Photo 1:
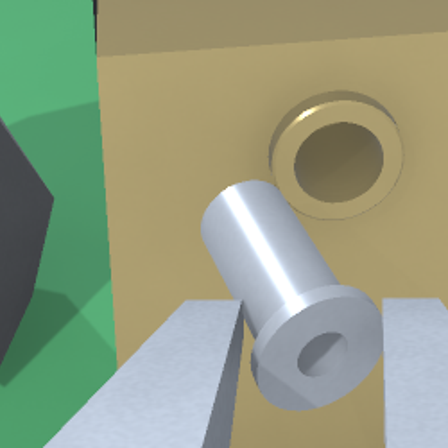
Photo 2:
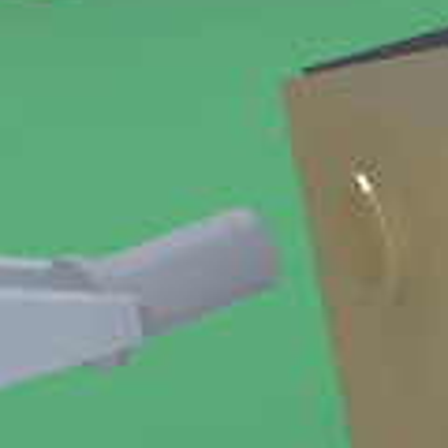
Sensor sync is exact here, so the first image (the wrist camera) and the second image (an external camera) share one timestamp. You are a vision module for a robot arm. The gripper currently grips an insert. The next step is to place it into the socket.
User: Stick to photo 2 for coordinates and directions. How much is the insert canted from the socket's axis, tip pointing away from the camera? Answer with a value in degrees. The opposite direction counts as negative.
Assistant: 12.4
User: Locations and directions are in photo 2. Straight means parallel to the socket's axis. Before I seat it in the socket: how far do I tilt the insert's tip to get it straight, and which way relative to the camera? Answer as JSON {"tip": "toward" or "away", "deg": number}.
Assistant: {"tip": "toward", "deg": 12.4}
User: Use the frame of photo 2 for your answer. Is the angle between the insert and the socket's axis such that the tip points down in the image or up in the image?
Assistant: up
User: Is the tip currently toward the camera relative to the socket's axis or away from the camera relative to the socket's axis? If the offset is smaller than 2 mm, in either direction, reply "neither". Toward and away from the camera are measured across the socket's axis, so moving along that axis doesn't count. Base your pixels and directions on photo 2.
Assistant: away
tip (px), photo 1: (243, 218)
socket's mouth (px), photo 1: (339, 163)
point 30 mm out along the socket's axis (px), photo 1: (387, 297)
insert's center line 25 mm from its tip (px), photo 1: (322, 353)
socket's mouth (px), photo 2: (362, 239)
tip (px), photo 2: (252, 248)
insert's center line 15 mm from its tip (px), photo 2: (152, 288)
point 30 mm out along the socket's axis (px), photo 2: (129, 292)
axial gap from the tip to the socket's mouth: 9.8 mm
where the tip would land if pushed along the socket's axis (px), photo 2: (325, 231)
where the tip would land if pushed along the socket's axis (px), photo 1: (236, 178)
